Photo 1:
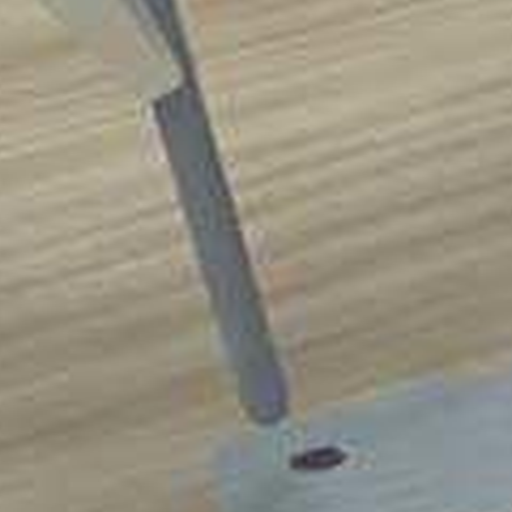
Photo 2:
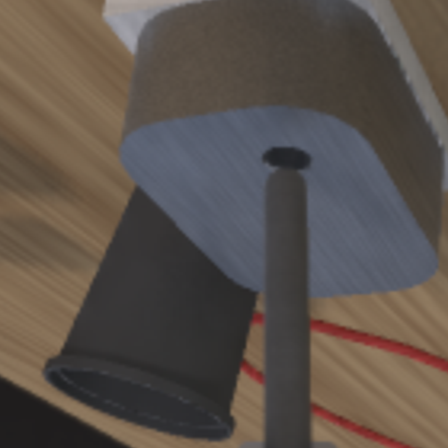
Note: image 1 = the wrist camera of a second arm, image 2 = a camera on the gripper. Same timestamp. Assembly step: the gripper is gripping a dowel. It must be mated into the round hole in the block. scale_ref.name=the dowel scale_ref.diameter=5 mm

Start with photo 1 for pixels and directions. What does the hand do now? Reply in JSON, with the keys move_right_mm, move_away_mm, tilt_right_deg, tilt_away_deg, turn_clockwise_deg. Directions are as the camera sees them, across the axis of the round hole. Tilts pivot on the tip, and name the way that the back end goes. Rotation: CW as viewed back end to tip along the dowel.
{"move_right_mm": 3.9, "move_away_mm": -1.3, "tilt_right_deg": 5, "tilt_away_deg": -8, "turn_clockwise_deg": 0}
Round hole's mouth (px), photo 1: (318, 457)
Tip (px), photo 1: (272, 424)
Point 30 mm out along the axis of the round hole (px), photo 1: (268, 185)
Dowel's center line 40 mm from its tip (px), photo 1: (159, 40)
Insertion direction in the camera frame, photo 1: [0.07, 0.86, 0.50]
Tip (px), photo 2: (285, 172)
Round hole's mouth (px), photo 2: (287, 160)
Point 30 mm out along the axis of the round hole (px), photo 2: (261, 393)
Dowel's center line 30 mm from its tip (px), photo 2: (287, 403)
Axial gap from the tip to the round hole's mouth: 4.0 mm
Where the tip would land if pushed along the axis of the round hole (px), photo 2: (288, 142)
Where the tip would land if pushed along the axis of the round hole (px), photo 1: (279, 458)
